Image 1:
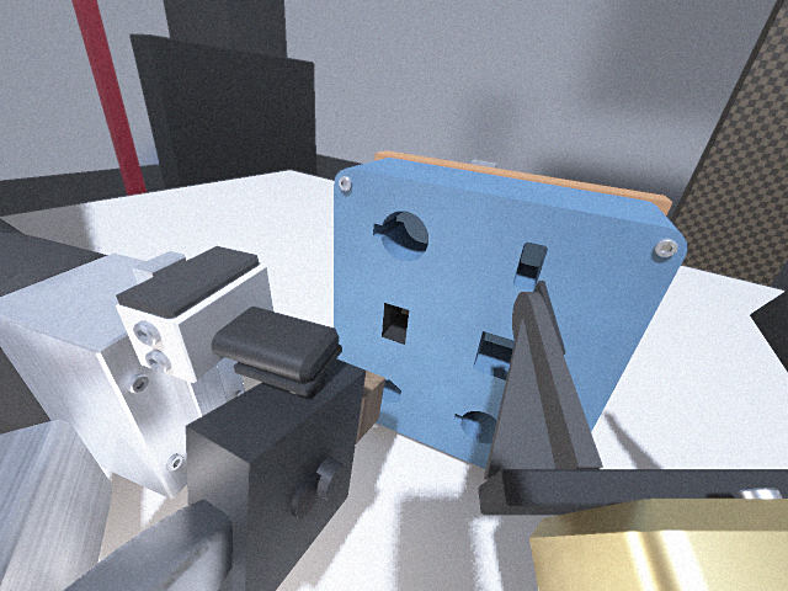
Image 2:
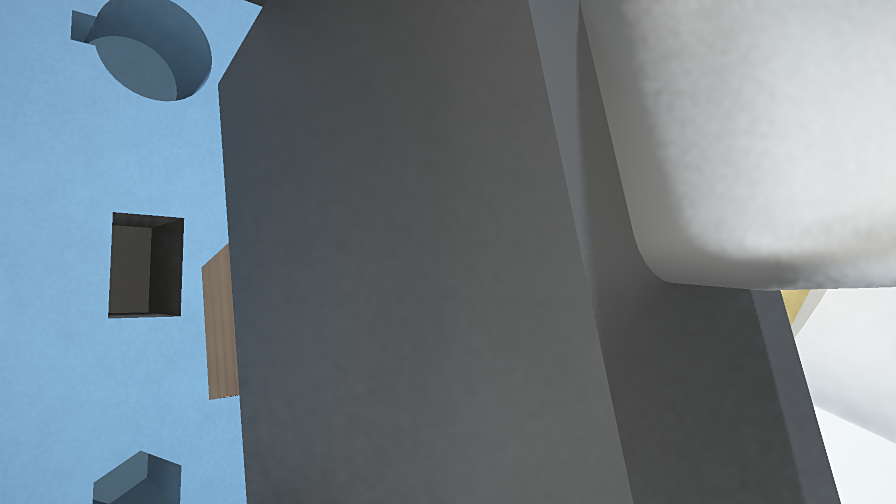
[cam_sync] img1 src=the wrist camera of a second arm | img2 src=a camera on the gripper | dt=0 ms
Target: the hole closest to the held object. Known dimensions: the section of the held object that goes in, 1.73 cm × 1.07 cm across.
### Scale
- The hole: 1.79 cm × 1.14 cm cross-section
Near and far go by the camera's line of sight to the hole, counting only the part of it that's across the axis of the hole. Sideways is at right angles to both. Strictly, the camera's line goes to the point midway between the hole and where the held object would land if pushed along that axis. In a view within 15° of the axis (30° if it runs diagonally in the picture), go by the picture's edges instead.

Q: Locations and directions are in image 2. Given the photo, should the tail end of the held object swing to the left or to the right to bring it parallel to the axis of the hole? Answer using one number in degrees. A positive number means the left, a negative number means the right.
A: -4
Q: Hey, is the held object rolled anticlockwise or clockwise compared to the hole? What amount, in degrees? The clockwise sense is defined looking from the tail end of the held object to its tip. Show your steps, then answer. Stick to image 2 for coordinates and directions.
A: Across its tip, its midline runs from [240, 271] to [249, 390]
Matched to the hole, that would run from [242, 271] to [247, 391]
So it's rolled about 1° anticlockwise
Answer: 1° anticlockwise
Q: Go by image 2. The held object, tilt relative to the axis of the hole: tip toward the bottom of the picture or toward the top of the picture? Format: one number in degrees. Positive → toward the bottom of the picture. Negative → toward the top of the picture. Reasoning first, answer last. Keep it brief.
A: Tip at [244, 329]
50 mm back along its center line: [481, 217]
If it were straight, that would be at [526, 371]
The difference has a component of 153.9 px toward the top of the picture
At about 14.63 px/mm, that's 153.9 / 14.63 = 10.5 mm
Its tail end leans asin(10.5 / 50) = 12° that way, so its tip points toward the bottom of the picture
Answer: 12
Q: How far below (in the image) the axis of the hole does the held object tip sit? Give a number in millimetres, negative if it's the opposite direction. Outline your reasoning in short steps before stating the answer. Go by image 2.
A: Tip at [244, 329], hole at [147, 265]
Gap along the axis ≈ 31.6 mm
Pushed straight in, it lands at [176, 319]
Its miss has a component of 54.0 px toward the bottom of the picture
Scale that way ≈ 5.66 px/mm
Offset = 54.0 / 5.66 = 9.5 mm
Answer: 9.5
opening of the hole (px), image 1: [394, 324]
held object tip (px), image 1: [370, 392]
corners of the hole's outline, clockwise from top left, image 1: [384, 302], [409, 310], [405, 345], [381, 337]
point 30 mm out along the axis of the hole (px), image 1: [361, 365]
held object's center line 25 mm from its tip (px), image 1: [329, 430]
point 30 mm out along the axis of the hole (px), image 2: [205, 259]
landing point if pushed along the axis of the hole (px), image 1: [403, 345]
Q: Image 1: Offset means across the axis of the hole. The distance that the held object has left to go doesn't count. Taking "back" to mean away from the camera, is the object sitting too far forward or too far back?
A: too far back
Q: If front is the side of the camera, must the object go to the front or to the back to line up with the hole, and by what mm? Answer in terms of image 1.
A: To the front, 6.6 mm.
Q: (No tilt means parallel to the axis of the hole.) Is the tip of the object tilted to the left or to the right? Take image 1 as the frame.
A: The tip is tilted to the right.
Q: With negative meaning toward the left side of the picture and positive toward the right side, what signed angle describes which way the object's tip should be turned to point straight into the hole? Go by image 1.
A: -8°
